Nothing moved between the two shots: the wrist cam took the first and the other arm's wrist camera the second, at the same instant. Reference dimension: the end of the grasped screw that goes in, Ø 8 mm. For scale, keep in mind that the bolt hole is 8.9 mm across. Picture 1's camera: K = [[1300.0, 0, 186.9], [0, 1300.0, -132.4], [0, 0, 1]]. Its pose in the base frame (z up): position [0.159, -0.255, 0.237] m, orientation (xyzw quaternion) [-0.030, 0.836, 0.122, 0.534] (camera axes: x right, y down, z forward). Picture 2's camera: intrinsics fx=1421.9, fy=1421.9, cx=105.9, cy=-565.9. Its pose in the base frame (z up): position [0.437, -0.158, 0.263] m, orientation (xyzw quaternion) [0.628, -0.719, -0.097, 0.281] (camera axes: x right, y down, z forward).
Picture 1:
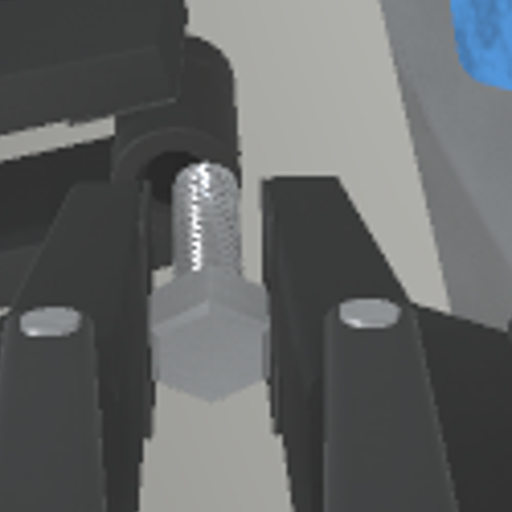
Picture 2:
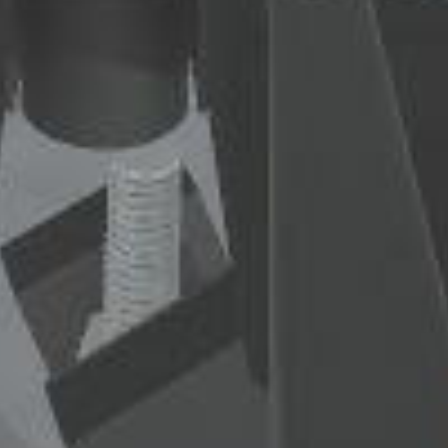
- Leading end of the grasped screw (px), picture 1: (205, 186)
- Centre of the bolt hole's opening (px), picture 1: (176, 182)
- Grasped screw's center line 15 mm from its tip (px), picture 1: (208, 272)
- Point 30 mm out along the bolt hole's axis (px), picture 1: (176, 358)
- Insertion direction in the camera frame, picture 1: [-0.01, -0.42, 0.91]
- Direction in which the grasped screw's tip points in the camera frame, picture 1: [-0.01, -0.42, 0.91]
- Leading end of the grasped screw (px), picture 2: (145, 152)
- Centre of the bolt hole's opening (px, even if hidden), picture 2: (104, 104)
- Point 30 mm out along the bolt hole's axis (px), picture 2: (98, 385)
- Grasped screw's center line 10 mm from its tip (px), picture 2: (143, 243)
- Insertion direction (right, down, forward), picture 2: [0.02, -1.00, -0.07]
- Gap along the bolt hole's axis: 8.1 mm
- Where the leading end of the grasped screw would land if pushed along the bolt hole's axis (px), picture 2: (147, 78)
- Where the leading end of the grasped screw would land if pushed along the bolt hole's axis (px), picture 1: (204, 145)
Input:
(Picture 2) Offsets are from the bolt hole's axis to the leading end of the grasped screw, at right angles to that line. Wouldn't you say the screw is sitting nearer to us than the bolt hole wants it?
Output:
No
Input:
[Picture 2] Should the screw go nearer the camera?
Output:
Yes
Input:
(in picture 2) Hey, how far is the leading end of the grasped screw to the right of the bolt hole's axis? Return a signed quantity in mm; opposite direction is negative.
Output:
4.4
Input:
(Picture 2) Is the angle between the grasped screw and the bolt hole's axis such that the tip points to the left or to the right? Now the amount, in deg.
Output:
0.0°
